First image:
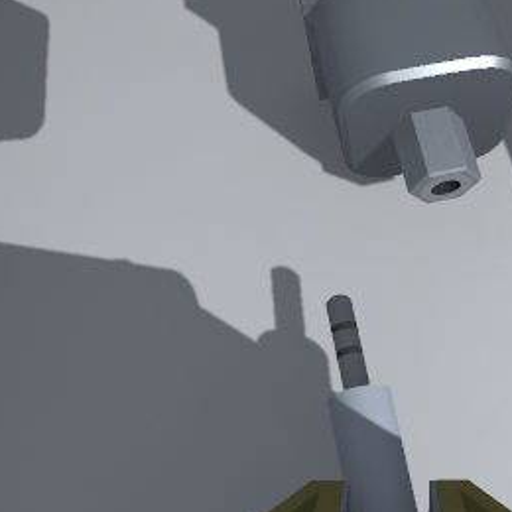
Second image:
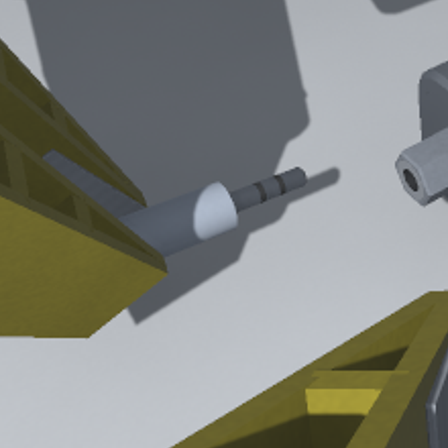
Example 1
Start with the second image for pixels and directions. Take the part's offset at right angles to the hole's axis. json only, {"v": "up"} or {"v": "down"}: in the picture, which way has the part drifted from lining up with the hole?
{"v": "up"}
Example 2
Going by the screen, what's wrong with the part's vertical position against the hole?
It's high
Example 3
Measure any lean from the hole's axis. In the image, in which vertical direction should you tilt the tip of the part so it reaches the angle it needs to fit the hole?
Up
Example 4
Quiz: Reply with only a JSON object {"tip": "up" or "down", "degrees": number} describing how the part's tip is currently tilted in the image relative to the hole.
{"tip": "down", "degrees": 5}
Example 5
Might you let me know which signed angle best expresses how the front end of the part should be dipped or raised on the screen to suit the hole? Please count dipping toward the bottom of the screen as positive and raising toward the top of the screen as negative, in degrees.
-5°
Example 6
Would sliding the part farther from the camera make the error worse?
Yes
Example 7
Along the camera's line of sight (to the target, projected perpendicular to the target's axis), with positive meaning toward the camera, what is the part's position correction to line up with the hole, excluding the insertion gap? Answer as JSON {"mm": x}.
{"mm": 15.8}
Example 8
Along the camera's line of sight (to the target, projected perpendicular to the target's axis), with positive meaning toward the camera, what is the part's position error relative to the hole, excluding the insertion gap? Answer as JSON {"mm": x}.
{"mm": -15.8}
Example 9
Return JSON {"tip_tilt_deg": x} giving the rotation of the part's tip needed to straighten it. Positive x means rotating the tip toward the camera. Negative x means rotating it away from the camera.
{"tip_tilt_deg": 5}
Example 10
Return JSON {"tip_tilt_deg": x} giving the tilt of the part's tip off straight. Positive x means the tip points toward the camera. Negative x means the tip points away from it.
{"tip_tilt_deg": -5}
